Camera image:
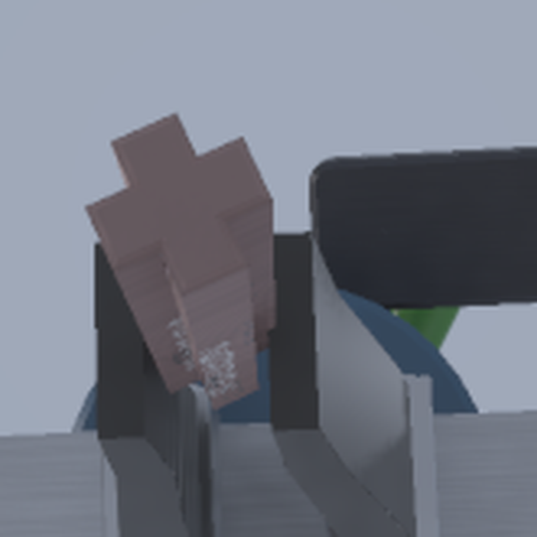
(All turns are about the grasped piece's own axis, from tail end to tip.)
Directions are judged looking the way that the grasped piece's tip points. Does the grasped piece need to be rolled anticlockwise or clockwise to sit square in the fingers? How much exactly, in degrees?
22° anticlockwise
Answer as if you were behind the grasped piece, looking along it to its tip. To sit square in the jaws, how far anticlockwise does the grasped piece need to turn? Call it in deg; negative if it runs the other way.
+22
